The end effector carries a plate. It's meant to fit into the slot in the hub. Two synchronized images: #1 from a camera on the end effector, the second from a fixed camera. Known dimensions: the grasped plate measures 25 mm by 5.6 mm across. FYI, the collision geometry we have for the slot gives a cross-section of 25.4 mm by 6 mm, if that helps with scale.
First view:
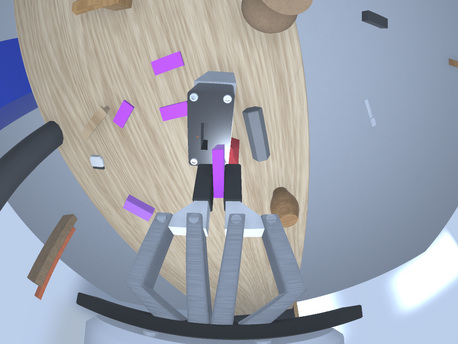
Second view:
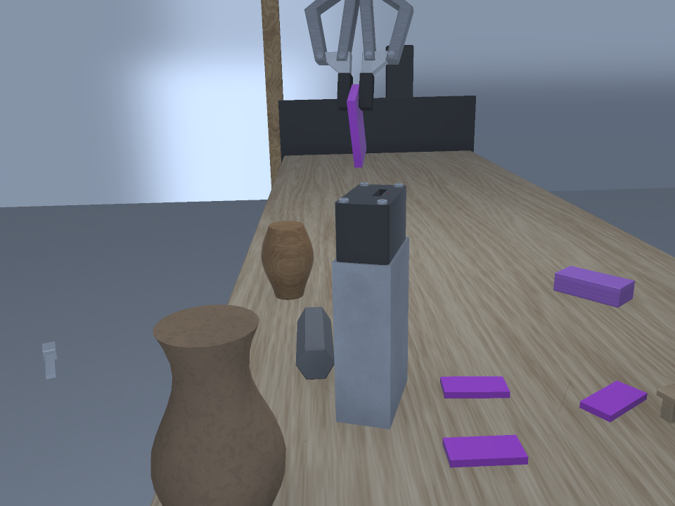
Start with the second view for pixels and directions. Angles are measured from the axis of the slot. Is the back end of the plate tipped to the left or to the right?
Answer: left
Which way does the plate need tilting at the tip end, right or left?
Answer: Left
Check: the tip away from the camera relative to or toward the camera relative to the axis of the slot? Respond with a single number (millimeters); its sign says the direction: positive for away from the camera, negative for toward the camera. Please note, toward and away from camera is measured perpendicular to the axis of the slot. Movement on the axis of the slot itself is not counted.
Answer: 12
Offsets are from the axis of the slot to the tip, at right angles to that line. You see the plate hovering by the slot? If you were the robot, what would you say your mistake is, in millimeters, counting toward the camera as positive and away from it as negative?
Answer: -12 mm
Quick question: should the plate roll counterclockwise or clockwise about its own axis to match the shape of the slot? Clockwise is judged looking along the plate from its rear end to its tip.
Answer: clockwise
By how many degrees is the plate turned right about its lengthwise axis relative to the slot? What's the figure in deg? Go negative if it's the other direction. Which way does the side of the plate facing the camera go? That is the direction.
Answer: 6
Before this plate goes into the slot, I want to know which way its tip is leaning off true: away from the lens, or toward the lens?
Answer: Away from the lens
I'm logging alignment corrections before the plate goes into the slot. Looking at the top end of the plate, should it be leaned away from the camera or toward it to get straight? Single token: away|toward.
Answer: away
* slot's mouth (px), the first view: (204, 136)
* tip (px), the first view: (221, 160)
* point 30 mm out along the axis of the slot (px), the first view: (199, 154)
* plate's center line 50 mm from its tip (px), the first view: (218, 173)
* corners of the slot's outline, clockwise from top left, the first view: (201, 122), (208, 123), (207, 150), (200, 149)
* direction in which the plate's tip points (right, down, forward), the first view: [-0.01, -0.19, 0.98]
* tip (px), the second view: (360, 158)
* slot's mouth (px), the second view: (379, 192)
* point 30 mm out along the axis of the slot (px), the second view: (379, 150)
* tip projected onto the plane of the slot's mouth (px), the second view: (361, 189)
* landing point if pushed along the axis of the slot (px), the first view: (222, 146)
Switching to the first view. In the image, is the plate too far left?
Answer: No
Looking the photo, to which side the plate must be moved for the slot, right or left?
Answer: Left
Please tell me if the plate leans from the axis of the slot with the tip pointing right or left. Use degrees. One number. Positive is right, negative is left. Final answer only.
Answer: 4
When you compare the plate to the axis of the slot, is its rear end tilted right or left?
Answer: left
